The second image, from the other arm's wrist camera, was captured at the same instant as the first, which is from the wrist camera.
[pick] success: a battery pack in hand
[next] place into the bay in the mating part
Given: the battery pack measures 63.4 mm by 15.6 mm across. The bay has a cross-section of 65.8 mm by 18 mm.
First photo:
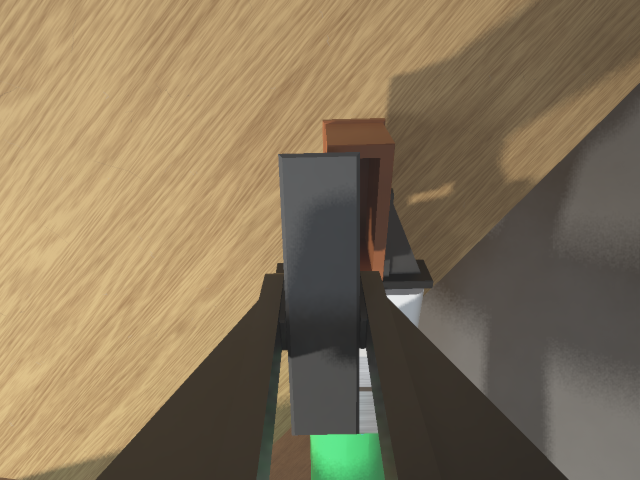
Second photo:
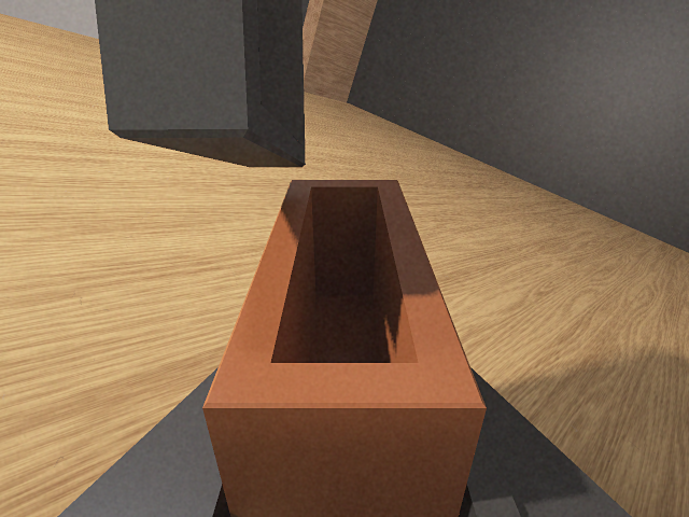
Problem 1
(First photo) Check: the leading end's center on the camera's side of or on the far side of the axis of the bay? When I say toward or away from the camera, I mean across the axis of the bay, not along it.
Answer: camera's side
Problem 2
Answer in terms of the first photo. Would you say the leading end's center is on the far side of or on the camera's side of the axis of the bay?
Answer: camera's side
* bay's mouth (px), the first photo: [358, 221]
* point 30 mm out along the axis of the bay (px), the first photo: [365, 254]
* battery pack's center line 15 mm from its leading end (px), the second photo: [244, 75]
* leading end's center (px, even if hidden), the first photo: [321, 224]
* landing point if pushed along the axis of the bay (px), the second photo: [256, 226]
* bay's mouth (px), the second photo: [344, 241]
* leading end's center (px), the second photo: [248, 158]
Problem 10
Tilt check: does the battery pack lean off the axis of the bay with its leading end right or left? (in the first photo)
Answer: left
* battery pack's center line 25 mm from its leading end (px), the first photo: [321, 236]
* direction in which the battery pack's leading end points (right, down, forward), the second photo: [0.00, 0.98, 0.18]
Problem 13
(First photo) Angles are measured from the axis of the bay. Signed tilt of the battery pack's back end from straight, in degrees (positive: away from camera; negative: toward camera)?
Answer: -19°
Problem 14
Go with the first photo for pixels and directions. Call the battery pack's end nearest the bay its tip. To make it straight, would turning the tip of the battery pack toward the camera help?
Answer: Yes
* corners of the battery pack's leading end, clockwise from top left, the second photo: [120, 138], [243, 137], [302, 167], [250, 167]
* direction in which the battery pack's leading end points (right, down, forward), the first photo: [0.00, -0.23, 0.97]
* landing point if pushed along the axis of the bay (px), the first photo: [321, 209]
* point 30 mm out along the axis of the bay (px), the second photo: [344, 71]
